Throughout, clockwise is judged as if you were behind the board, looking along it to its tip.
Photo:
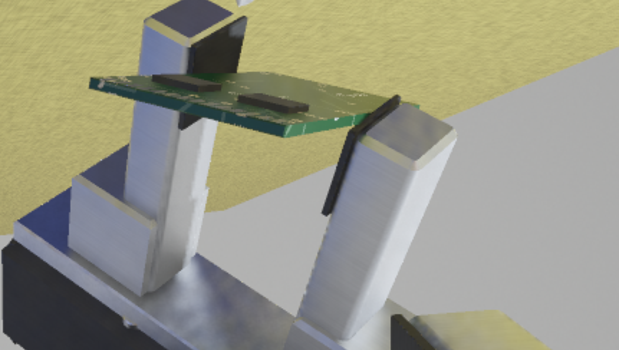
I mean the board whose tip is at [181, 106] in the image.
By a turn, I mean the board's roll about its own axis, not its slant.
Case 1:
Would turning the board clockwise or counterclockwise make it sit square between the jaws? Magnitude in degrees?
Counterclockwise, 13.8 deg
